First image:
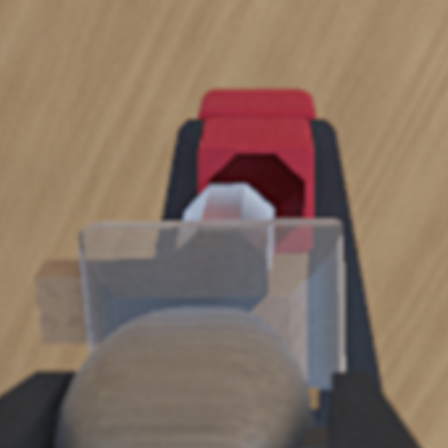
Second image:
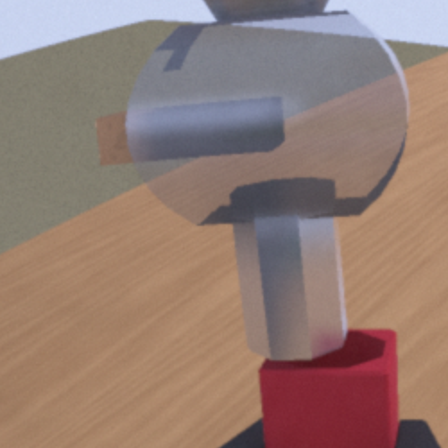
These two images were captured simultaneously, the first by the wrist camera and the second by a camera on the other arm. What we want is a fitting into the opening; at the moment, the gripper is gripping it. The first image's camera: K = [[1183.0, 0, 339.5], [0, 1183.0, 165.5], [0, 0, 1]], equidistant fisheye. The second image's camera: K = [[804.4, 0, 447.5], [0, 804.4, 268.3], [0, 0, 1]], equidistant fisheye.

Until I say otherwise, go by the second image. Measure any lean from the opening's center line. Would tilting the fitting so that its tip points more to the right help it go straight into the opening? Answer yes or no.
no

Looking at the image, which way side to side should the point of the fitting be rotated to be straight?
Left

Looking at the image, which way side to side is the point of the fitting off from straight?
Right

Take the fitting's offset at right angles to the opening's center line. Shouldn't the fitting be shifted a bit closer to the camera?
No

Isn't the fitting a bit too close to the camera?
Yes

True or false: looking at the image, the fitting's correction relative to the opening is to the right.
True
